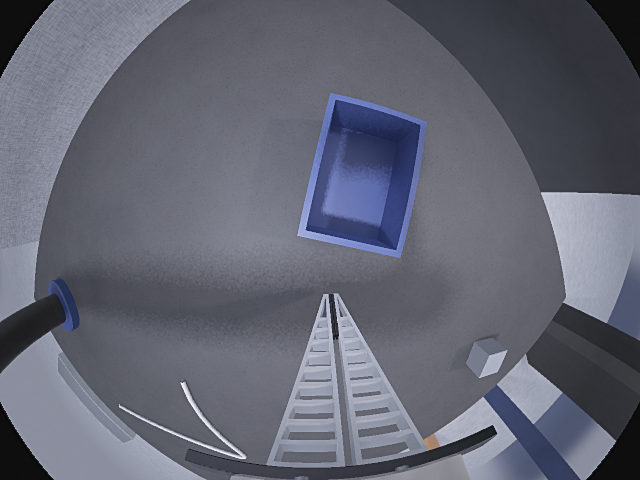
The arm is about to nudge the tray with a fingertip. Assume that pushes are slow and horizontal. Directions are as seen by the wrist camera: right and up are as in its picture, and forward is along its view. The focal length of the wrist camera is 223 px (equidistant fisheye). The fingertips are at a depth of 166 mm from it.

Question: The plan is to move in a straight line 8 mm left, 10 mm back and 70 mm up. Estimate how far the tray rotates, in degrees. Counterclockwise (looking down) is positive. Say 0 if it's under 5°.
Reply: -16

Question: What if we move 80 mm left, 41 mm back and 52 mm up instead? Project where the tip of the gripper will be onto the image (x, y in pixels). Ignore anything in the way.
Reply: (204, 226)
